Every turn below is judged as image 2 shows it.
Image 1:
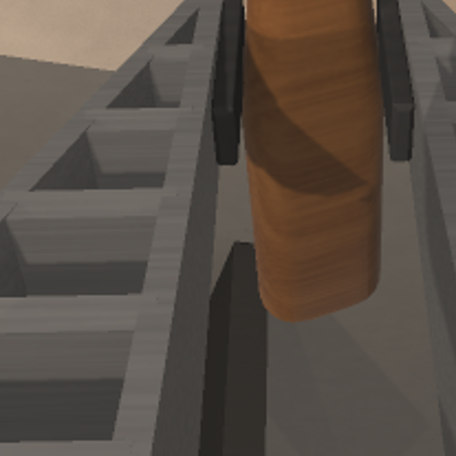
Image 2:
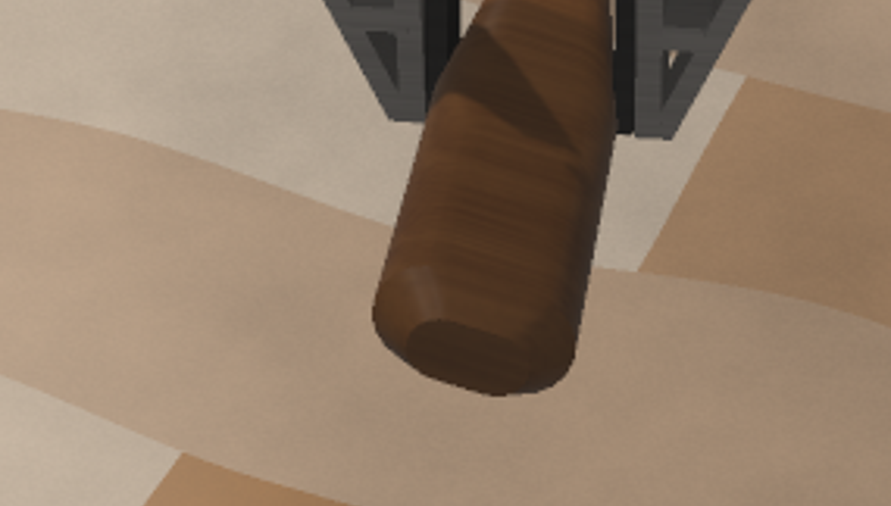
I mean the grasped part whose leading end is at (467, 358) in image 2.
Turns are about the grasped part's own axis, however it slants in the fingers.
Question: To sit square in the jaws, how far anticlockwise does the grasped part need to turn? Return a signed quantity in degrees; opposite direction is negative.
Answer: 16
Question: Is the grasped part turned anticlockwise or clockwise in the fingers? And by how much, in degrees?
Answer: clockwise, 16°
